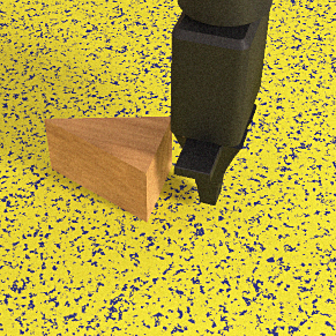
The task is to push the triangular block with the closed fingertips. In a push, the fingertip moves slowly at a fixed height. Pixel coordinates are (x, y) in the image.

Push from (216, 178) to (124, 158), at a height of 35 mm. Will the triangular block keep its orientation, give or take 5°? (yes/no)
no
